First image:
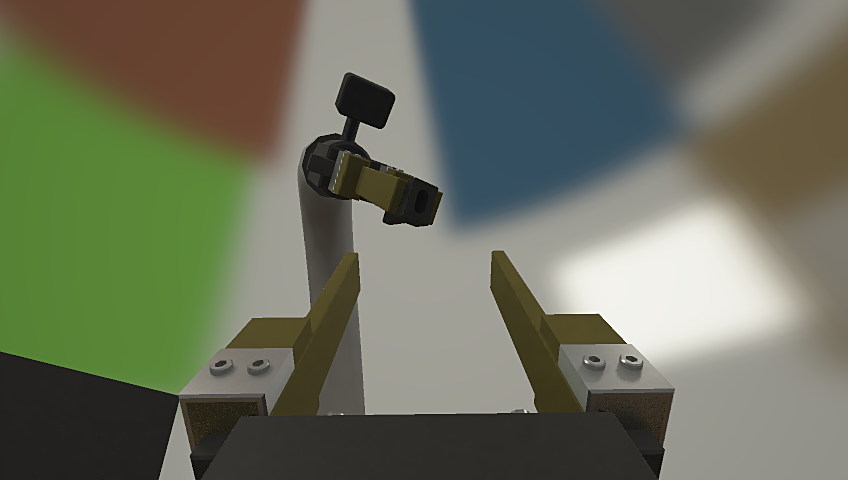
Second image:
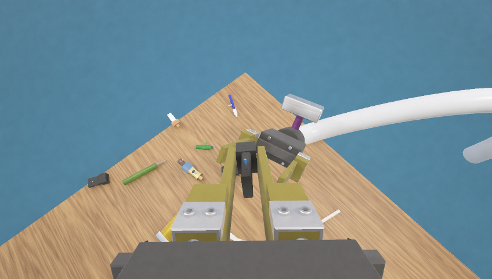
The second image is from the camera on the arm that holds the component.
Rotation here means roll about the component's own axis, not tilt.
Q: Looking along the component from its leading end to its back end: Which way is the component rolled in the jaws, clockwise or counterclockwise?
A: clockwise
